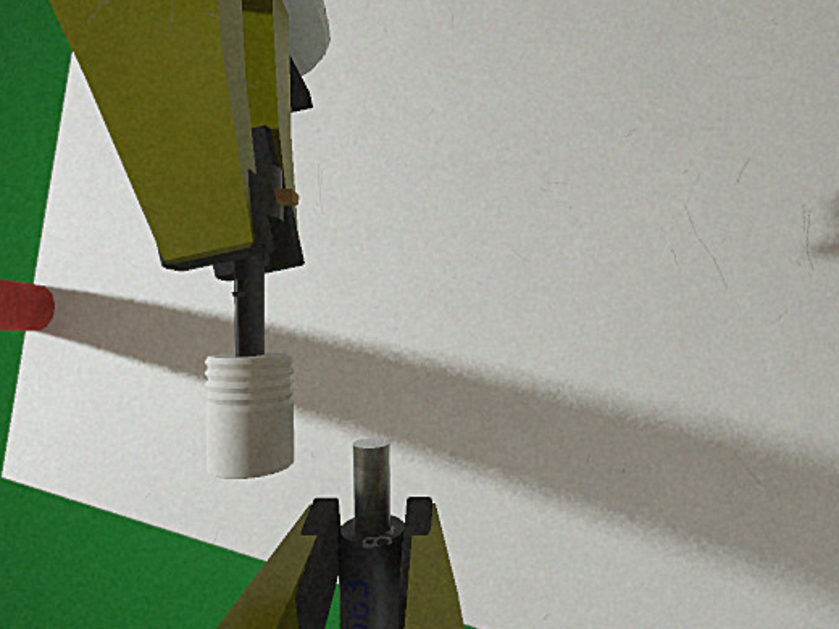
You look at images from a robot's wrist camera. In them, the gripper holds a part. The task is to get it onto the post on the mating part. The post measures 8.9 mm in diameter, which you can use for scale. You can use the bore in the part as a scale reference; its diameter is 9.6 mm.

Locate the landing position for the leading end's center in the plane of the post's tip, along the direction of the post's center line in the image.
(252, 466)
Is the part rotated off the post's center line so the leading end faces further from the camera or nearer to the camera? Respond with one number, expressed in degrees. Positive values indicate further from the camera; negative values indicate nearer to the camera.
0
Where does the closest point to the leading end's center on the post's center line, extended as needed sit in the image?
(371, 441)
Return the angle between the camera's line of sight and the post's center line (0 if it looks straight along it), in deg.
74
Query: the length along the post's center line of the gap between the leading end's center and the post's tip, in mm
0.3
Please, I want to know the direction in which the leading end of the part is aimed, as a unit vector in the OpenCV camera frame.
[-0.01, 1.00, 0.04]
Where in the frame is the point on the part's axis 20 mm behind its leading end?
(250, 368)
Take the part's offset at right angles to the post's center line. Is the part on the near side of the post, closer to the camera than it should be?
Yes
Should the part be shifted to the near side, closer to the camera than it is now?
No
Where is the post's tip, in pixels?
(371, 442)
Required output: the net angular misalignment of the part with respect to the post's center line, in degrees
1
